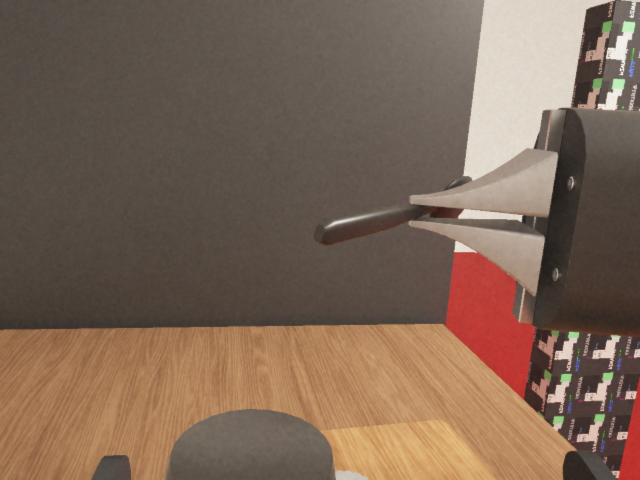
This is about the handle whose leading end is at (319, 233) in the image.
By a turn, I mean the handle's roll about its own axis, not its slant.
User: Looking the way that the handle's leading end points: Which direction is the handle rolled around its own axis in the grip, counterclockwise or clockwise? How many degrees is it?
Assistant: Counterclockwise, 19°
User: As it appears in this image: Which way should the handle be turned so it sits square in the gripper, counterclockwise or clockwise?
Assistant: Counterclockwise
